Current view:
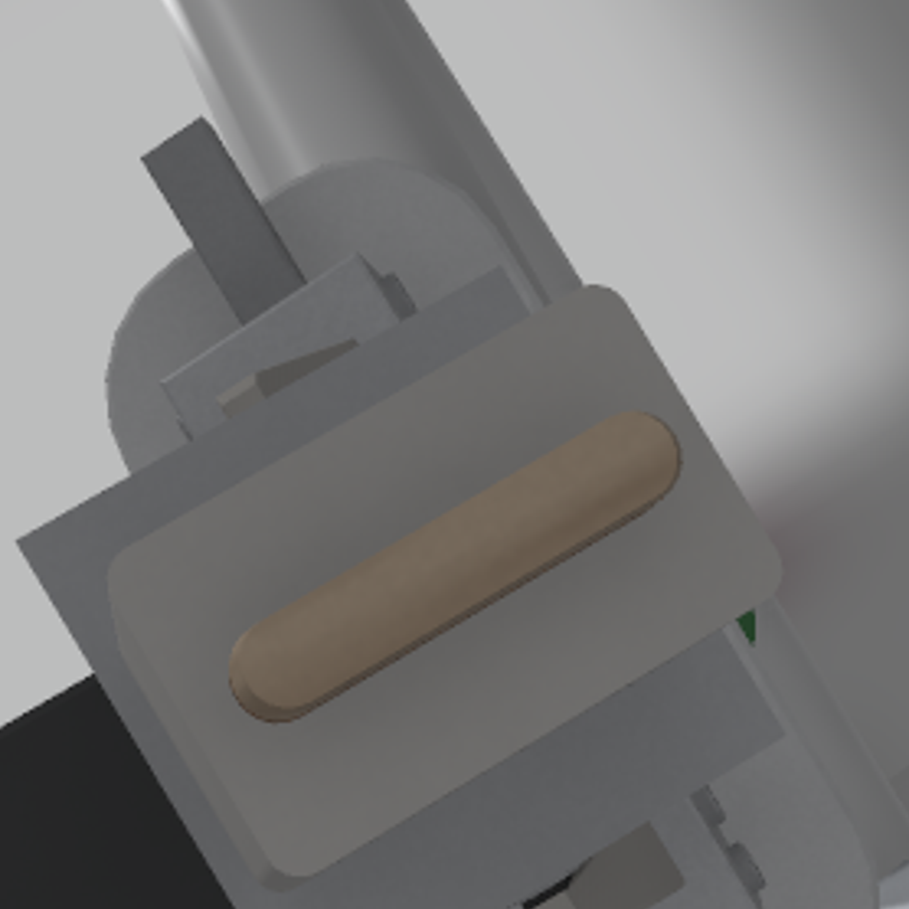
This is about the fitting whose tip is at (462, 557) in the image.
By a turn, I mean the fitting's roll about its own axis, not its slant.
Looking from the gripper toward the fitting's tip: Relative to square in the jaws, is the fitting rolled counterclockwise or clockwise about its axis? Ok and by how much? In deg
0°
